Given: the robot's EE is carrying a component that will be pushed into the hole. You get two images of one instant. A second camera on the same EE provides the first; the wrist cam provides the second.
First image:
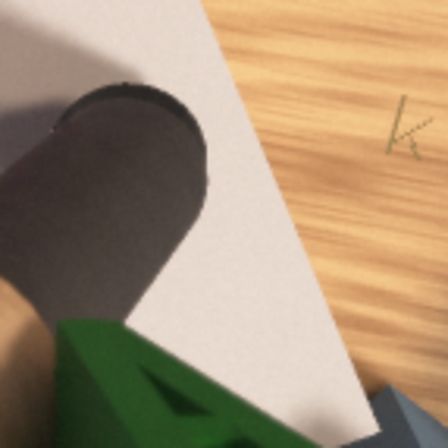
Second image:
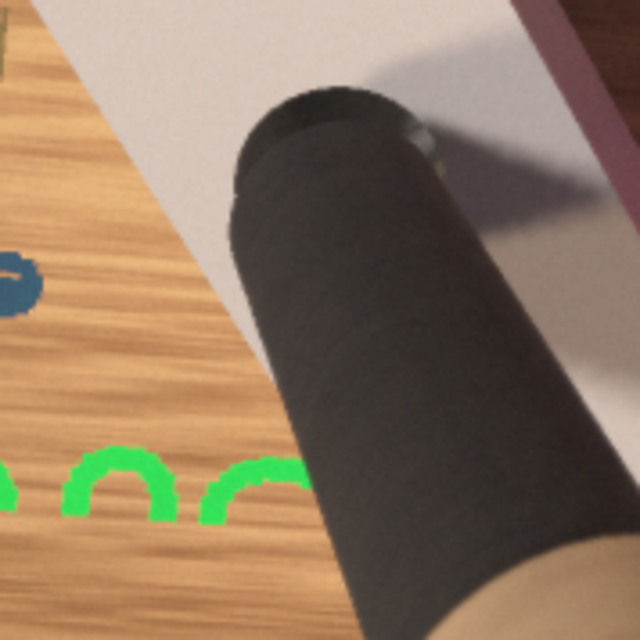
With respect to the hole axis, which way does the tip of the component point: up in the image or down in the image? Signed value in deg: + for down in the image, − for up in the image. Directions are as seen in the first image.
0
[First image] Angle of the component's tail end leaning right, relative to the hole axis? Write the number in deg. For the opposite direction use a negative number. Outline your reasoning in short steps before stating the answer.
Tip at [127, 175]
50 mm back along its center line: [19, 290]
If it were straight, that would be at [148, 305]
The difference has a component of 128.5 px left
At about 10.71 px/mm, that's 128.5 / 10.71 = 12.0 mm
Its tail end leans asin(12.0 / 50) = 14° that way, so its tip points right
=> -14
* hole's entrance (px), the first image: [125, 161]
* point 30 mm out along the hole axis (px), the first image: [135, 227]
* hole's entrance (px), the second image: [340, 184]
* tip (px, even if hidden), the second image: [334, 213]
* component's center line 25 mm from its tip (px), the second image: [388, 324]
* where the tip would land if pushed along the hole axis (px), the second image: [340, 184]
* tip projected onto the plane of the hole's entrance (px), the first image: [125, 161]
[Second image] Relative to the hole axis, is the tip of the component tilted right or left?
left
